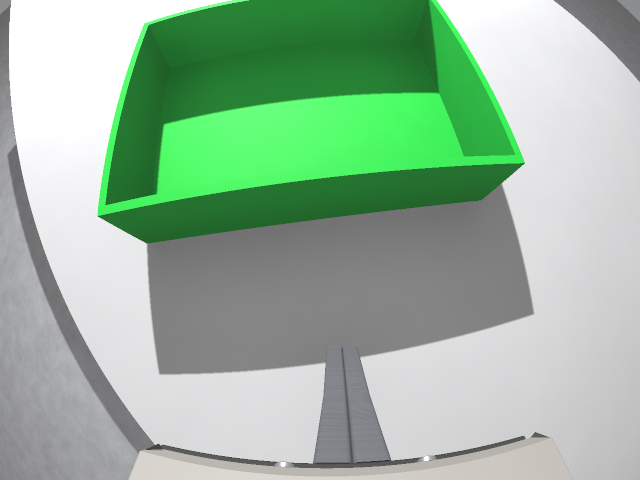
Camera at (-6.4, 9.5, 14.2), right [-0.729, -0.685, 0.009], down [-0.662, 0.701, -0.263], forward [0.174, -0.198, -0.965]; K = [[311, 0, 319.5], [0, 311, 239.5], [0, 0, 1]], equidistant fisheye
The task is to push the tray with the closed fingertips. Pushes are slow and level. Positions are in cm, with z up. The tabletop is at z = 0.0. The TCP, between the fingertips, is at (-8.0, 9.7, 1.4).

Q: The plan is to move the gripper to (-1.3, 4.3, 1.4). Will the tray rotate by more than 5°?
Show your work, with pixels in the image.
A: The push goes from (341, 353) to (312, 161).
In the image, it goes mostly up.
The center of mass is at (301, 97).
The push's line passes through the center of mass.
Pushing up, through the center of mass, slides it with almost no turn.
Answer: No.

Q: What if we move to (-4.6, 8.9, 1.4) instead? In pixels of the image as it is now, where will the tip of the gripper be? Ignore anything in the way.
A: (294, 283)
